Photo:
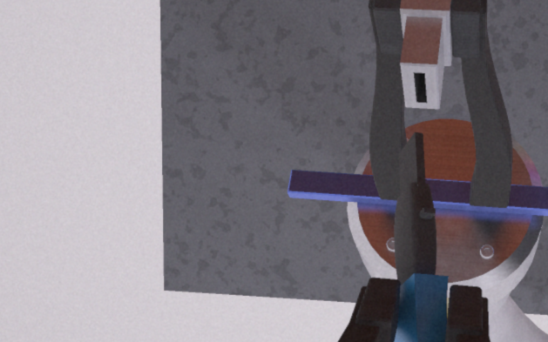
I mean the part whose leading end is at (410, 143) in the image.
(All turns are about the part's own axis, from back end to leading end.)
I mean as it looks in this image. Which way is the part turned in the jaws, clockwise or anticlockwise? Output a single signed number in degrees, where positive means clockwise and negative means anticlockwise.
20
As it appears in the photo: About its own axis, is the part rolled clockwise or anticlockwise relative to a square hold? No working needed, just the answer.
Clockwise
